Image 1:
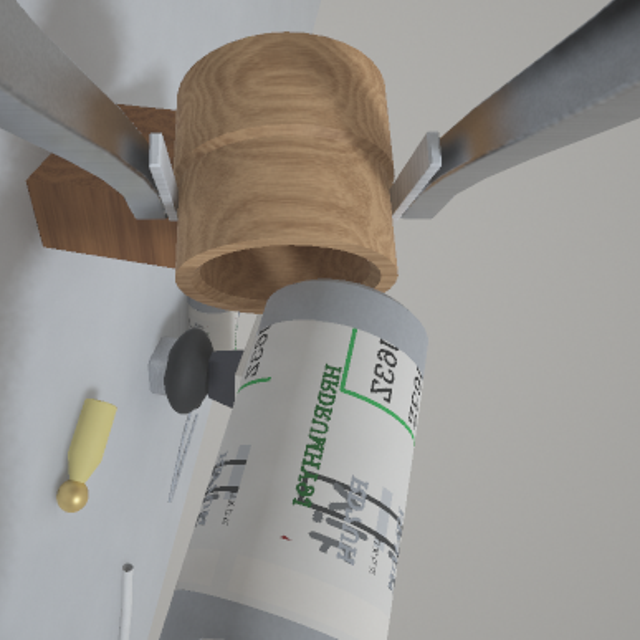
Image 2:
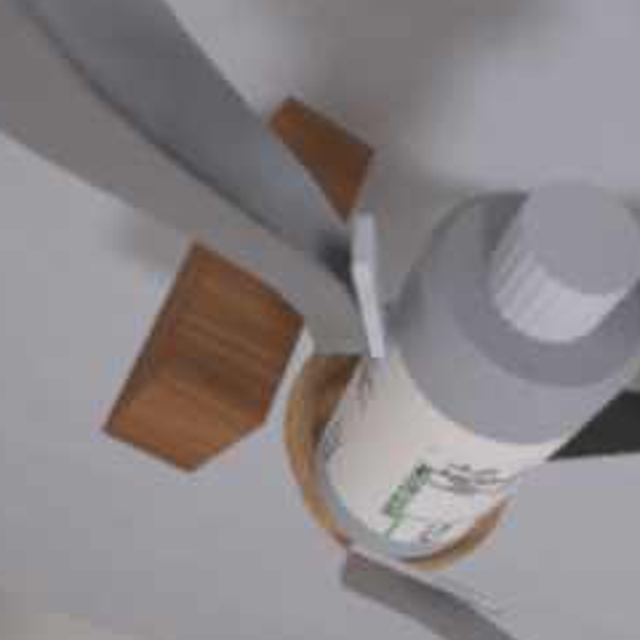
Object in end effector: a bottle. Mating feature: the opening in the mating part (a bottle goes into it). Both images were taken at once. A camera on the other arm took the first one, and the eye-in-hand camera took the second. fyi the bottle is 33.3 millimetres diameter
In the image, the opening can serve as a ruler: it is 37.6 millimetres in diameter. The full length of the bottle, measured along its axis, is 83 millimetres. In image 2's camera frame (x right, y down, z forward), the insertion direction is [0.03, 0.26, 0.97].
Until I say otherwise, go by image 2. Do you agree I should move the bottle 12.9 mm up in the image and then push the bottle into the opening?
No. Swing the bottle's tail end 18° left and 10° down in the image, pivoting on its leading end. Then make that move, and push it straight in.
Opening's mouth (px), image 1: [284, 282]
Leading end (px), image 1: [345, 321]
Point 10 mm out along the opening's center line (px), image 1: [286, 326]
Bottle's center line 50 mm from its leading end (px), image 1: [285, 580]
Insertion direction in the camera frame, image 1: [0.01, -0.92, 0.40]
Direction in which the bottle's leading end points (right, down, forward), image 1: [0.30, -0.77, 0.56]
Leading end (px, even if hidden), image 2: [398, 476]
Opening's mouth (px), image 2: [401, 423]
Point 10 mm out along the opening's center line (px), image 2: [399, 411]
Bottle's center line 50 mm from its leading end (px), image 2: [488, 359]
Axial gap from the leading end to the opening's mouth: 10.3 mm
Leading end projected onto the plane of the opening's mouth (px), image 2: [400, 485]
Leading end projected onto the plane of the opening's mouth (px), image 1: [342, 274]
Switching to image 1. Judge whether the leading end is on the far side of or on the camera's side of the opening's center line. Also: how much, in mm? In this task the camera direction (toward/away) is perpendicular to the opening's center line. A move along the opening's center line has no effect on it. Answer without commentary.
Camera's side, 3.6 mm
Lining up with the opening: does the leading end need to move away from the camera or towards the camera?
Away
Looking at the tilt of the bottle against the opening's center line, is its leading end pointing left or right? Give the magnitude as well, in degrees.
Right, 15°
